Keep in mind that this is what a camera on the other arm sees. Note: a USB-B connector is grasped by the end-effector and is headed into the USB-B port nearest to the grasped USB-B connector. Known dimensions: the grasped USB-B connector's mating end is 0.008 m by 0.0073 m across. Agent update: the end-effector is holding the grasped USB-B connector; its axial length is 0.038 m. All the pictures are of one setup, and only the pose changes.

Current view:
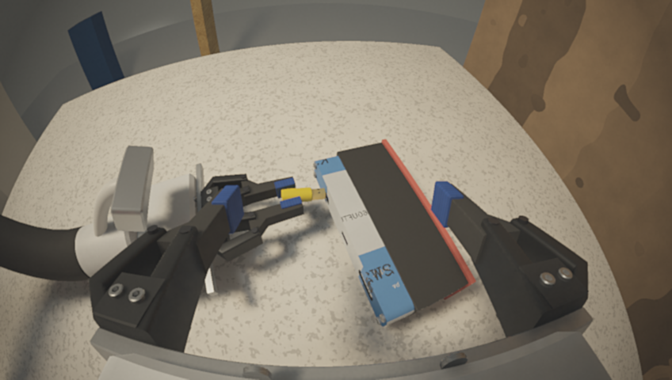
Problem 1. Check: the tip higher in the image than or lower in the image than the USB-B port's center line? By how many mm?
Higher, 4.6 mm
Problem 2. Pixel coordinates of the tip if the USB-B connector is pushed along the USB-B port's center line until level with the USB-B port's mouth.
[325, 192]

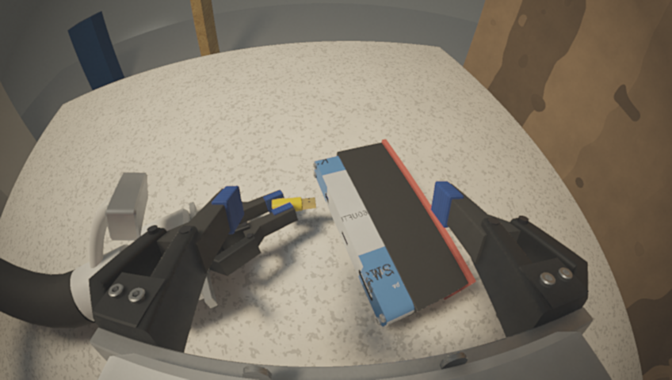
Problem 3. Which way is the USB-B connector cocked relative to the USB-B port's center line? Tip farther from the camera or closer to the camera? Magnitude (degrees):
Closer, 7 degrees
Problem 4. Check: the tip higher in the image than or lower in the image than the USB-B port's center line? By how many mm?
Lower, 1.1 mm
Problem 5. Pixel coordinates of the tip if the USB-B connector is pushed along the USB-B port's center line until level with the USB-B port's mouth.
[326, 199]

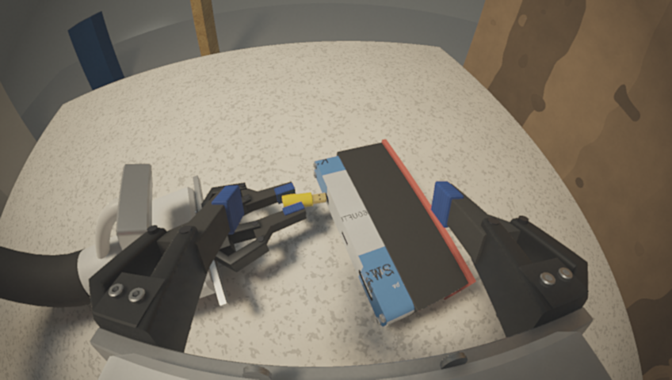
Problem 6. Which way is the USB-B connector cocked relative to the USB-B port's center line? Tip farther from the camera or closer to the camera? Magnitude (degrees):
Closer, 4 degrees
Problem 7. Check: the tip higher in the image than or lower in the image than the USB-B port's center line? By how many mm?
Higher, 0.8 mm
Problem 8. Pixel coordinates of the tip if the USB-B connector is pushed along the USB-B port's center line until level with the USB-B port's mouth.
[326, 197]

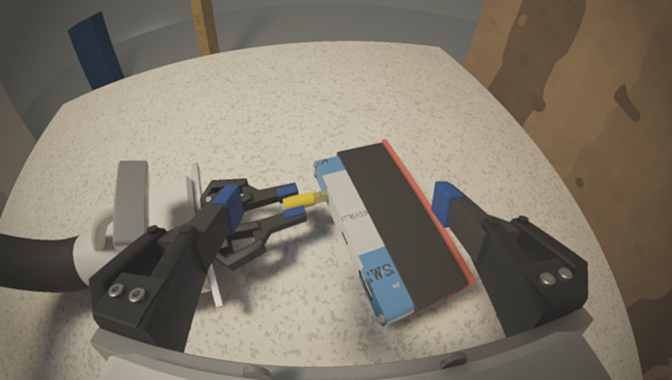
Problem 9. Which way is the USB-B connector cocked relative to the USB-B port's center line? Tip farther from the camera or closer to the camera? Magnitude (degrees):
Closer, 1 degree
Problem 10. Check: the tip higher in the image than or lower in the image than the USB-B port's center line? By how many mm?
Higher, 2.5 mm
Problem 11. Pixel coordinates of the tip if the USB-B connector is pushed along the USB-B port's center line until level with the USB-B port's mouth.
[327, 194]

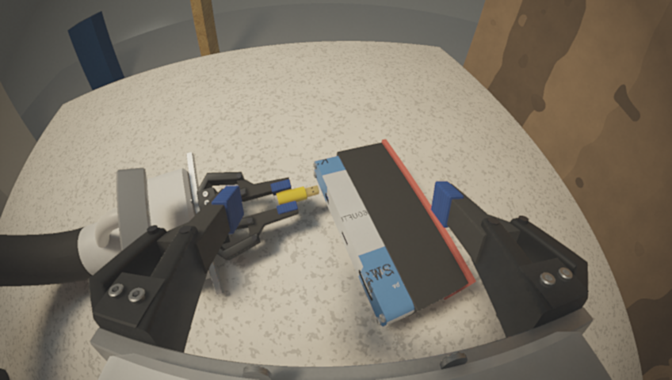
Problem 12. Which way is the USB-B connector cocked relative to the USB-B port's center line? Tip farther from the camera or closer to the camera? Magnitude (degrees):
0 degrees
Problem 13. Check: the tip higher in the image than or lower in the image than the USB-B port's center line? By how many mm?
Higher, 9.3 mm
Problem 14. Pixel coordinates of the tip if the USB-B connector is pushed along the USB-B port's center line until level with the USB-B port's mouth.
[322, 188]

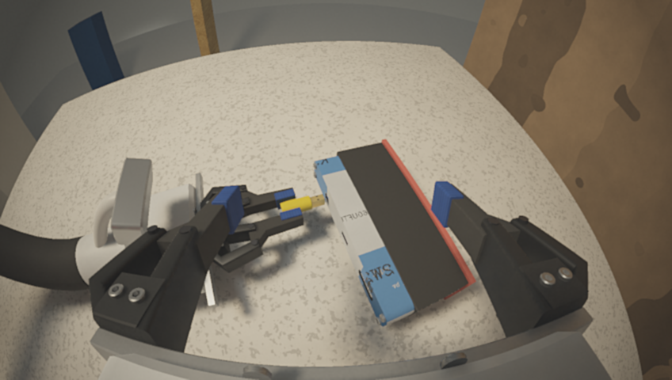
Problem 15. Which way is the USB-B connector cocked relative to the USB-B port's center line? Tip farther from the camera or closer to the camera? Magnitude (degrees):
0 degrees
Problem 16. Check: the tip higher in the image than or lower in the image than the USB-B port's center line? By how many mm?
0.0 mm
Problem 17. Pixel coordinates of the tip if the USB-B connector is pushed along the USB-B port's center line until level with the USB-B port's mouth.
[327, 197]

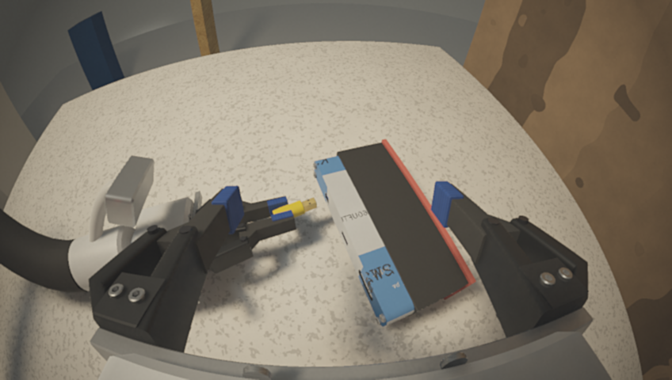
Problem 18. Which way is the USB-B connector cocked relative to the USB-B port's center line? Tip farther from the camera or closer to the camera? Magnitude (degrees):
Farther, 1 degree
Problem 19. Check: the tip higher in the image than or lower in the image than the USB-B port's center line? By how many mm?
Lower, 0.8 mm
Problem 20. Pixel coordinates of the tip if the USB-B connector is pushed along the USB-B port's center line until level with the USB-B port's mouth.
[326, 198]

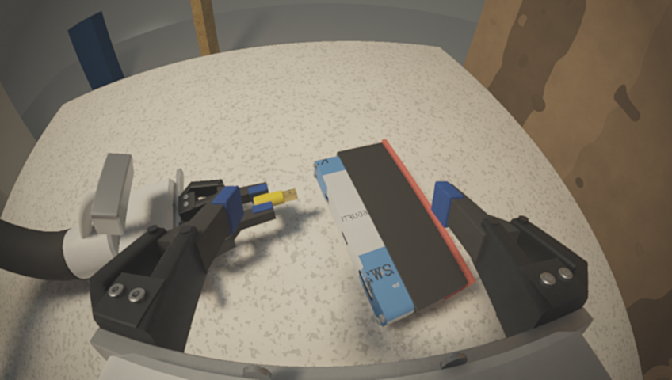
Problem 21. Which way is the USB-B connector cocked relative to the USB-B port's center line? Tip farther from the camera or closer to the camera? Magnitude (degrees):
Closer, 2 degrees
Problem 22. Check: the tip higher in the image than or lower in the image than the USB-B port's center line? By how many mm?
Higher, 10.9 mm
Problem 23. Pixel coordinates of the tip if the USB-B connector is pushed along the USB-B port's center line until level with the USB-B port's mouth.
[322, 186]
